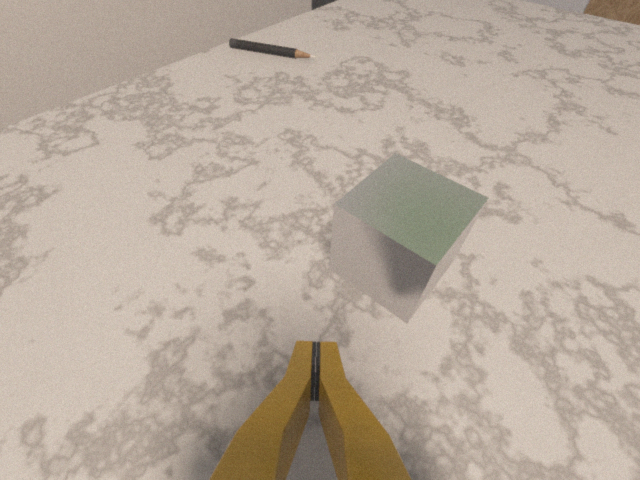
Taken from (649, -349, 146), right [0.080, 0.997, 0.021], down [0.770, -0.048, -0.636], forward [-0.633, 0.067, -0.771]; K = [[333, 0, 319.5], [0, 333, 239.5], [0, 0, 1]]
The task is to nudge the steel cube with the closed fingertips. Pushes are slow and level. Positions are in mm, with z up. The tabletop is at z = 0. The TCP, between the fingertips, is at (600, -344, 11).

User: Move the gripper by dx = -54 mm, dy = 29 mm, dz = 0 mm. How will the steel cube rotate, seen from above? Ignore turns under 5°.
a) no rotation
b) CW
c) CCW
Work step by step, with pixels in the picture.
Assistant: The push goes from (315, 357) to (364, 249).
In the picture, it goes mostly up.
The center of mass is at (401, 236). Projected to the push's height, it's at (395, 253).
The push's line passes left of the center of mass.
Pushing up, left of the center of mass, turns it clockwise.
Answer: b

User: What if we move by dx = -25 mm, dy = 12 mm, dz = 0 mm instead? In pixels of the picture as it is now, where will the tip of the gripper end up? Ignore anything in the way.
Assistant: (337, 302)

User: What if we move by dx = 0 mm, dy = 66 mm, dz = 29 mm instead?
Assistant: (501, 314)
